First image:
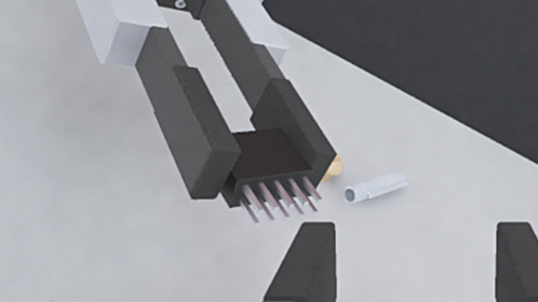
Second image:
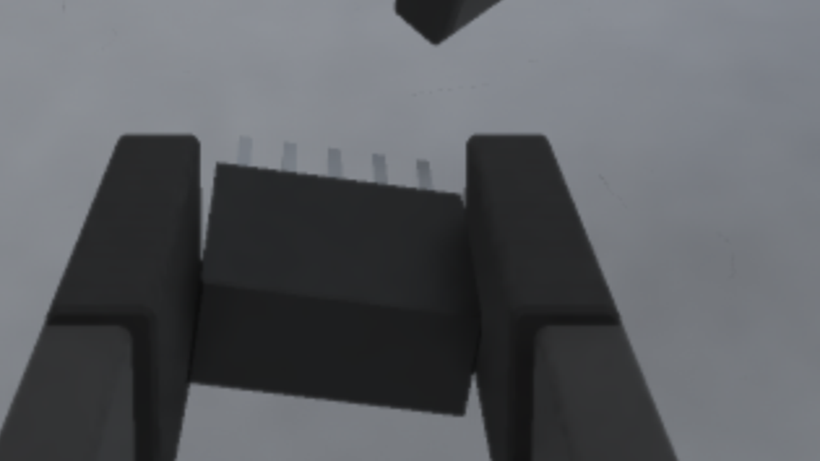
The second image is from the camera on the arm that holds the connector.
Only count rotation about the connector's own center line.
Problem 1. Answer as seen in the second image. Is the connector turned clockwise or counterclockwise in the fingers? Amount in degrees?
Clockwise, 9°
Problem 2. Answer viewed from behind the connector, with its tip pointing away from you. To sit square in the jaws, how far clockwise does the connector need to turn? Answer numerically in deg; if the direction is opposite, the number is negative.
-9
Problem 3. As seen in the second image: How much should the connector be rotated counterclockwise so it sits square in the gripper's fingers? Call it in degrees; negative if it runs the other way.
9
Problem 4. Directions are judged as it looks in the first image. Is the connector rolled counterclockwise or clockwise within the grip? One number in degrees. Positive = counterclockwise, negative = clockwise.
9
